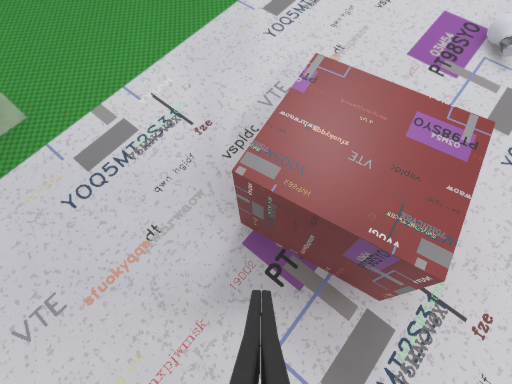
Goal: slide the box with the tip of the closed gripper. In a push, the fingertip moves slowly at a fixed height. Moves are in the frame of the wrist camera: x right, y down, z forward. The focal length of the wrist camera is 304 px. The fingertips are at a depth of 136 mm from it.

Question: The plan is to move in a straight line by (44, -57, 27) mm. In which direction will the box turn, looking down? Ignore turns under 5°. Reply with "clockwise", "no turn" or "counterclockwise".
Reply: no turn

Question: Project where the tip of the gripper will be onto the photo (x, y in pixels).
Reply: (343, 183)

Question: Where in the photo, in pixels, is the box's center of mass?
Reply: (348, 180)

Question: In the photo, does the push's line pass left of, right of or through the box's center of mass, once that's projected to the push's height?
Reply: Through it

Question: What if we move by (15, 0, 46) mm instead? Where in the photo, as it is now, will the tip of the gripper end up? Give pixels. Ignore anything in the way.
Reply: (285, 280)

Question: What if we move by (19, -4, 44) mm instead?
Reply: (292, 275)

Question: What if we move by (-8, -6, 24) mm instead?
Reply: (244, 281)
